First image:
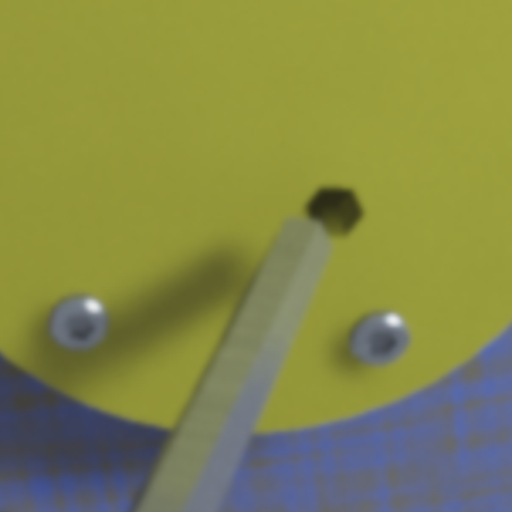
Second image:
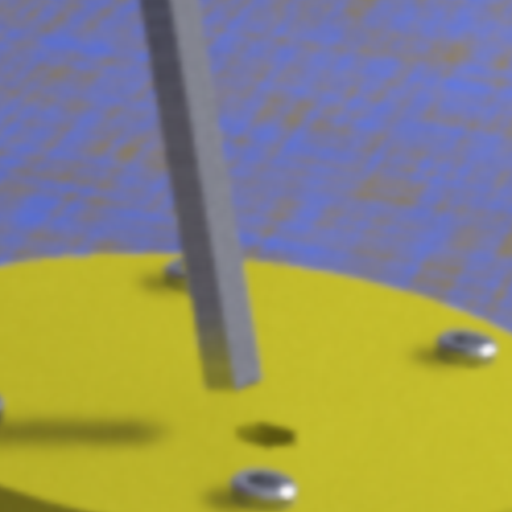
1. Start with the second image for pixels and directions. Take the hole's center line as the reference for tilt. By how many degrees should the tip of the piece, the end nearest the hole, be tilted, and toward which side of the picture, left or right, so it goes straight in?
15° to the left
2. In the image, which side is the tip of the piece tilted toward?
Right
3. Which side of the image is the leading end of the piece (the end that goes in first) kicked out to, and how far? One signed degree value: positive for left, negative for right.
-15°
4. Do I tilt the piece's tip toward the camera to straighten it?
No.
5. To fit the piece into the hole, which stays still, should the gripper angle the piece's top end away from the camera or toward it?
Angle the top end 7 degrees toward the camera.
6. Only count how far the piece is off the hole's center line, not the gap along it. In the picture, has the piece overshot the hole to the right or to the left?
It has overshot to the left.
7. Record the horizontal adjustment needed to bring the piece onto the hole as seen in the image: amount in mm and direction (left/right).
3.2 mm right
